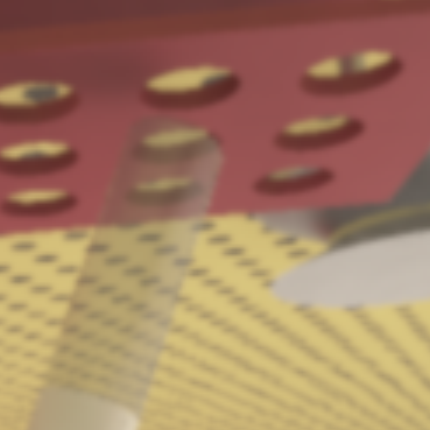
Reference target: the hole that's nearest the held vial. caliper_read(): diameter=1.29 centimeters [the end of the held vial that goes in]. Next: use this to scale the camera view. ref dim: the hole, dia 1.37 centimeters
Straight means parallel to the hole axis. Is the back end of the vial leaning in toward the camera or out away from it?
toward
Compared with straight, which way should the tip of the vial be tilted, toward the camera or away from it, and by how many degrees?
Toward the camera, 9°
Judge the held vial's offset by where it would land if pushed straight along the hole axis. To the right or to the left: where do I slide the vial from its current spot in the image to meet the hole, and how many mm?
To the right, 2 mm
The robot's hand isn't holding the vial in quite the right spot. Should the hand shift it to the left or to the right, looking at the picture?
It should shift it to the right.
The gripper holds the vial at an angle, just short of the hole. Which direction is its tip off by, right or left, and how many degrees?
Right, 22 degrees
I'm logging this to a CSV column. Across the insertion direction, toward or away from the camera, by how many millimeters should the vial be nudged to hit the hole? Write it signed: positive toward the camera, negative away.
-4
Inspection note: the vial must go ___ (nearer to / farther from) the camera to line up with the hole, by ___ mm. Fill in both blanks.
Farther from, 4 mm
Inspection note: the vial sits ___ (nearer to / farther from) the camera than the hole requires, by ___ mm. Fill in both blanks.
Nearer to, 4 mm
